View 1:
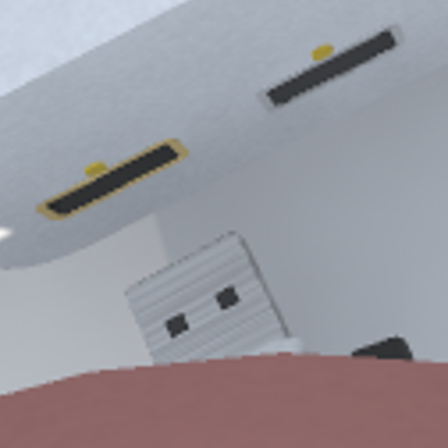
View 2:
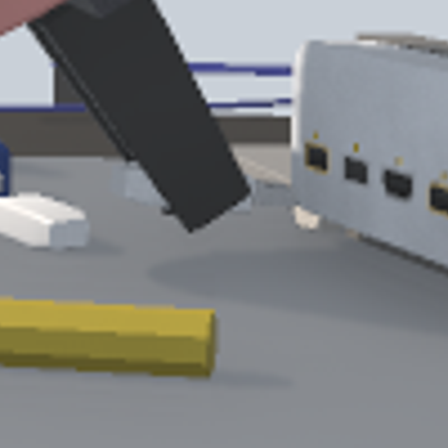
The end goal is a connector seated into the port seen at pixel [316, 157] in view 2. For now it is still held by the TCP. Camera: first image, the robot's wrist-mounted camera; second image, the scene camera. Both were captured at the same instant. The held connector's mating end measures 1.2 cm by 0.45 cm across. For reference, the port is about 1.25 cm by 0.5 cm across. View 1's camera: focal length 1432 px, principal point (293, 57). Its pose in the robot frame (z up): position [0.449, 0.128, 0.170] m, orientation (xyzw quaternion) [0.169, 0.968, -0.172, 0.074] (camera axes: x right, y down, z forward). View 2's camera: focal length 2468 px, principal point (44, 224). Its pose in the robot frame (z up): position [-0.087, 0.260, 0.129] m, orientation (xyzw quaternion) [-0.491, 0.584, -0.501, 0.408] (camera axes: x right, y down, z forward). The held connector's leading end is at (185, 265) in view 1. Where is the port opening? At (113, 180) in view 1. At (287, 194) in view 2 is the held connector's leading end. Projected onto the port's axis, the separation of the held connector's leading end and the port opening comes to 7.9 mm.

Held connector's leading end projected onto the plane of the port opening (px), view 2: (317, 193)
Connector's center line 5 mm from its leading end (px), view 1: (206, 311)
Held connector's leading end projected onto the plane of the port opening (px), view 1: (154, 193)
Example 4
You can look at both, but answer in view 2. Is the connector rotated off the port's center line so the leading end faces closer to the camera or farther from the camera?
Farther
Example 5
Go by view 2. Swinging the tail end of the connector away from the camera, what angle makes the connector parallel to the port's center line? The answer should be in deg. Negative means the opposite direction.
3
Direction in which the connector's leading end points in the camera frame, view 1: [-0.42, -0.78, 0.46]
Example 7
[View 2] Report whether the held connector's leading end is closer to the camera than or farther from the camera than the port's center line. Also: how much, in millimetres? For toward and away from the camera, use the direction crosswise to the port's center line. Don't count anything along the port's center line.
0.1 mm closer
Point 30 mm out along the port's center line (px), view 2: (200, 160)
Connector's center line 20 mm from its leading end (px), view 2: (211, 188)
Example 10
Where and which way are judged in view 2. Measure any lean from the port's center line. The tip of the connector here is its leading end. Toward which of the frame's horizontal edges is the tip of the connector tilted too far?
Toward the bottom edge
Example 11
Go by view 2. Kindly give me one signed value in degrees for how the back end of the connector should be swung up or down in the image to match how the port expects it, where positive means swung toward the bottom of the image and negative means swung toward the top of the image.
+6°
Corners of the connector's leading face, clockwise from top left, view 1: (122, 289), (234, 228), (247, 242), (138, 301)
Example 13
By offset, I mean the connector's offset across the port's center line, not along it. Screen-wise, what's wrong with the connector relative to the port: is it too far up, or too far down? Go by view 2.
It's too far down on the screen.
